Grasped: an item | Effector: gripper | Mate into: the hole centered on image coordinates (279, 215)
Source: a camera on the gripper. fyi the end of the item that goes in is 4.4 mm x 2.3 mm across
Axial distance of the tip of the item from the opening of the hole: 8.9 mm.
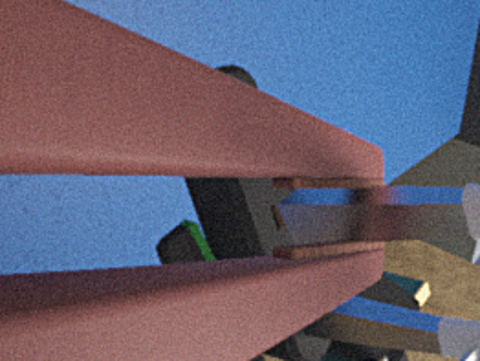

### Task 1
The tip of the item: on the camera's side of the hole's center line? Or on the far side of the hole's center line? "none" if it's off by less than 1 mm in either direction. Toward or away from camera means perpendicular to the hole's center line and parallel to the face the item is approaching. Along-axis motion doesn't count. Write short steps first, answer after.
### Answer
Tip at [280, 214], hole at [279, 215]
Gap along the axis ≈ 8.9 mm
Pushed straight in, it lands at [248, 213]
Its miss has a component of 31.0 px towards the camera
Scale that way ≈ 4.04 px/mm
Offset = 31.0 / 4.04 = 7.7 mm
Final answer: camera's side
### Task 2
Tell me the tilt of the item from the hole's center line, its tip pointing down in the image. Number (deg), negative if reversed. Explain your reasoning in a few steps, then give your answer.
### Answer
Tip at [280, 214]
30 mm back along its center line: [427, 212]
If it were straight, that would be at [428, 221]
The difference has a component of 8.7 px up in the image
At about 7.36 px/mm, that's 8.7 / 7.36 = 1.2 mm
Its back end leans asin(1.2 / 30) = 2° that way, so its tip points down in the image
Final answer: 2
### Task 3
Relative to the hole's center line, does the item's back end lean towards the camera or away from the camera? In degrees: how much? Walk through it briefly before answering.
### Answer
If it were straight, the item would be seen about 42° from end-on
It's seen about 41° from end-on
Its back end leans 42 - 41 = 1° towards the camera, so its tip points away from the camera
Final answer: towards, 1°
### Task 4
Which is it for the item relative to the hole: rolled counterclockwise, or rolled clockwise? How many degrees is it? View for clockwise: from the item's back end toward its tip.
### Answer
counterclockwise, 5°
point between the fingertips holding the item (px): [375, 213]
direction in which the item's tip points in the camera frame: [-0.76, 0.04, 0.65]
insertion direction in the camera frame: [-0.77, 0.00, 0.64]
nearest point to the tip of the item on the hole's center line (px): [311, 217]
